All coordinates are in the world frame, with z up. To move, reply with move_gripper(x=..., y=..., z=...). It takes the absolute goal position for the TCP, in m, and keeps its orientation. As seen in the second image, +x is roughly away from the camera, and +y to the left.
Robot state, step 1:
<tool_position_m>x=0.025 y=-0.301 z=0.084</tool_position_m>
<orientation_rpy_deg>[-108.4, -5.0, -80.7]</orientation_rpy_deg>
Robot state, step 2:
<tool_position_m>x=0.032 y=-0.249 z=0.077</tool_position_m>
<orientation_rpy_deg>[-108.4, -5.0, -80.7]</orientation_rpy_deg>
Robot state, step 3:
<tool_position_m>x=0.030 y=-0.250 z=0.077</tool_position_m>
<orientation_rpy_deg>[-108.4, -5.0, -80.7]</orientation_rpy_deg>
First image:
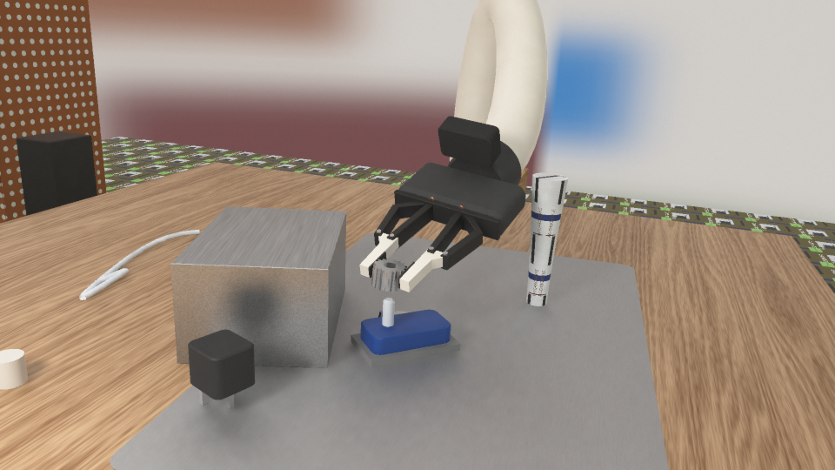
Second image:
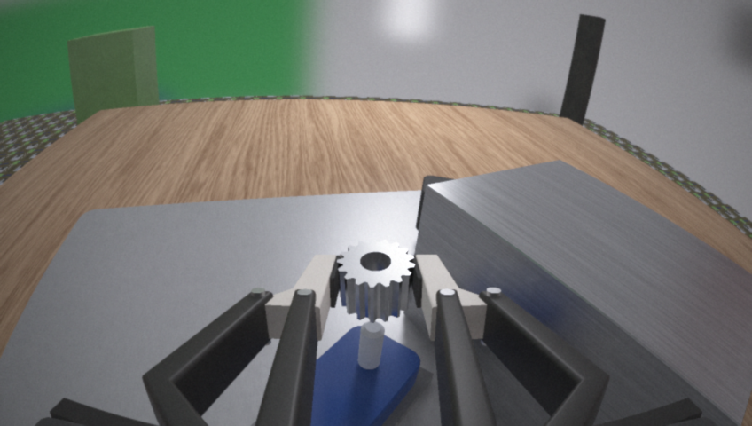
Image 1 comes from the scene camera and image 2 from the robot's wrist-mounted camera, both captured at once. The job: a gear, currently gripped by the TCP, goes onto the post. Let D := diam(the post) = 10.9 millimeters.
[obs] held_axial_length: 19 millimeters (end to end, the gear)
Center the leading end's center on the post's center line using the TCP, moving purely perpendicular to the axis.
move_gripper(x=0.027, y=-0.251, z=0.077)

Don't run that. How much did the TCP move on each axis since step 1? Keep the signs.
x=0.005 y=0.051 z=-0.007

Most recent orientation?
[-108.4, -5.0, -80.7]

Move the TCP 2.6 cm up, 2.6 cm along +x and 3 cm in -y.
move_gripper(x=0.056, y=-0.280, z=0.103)
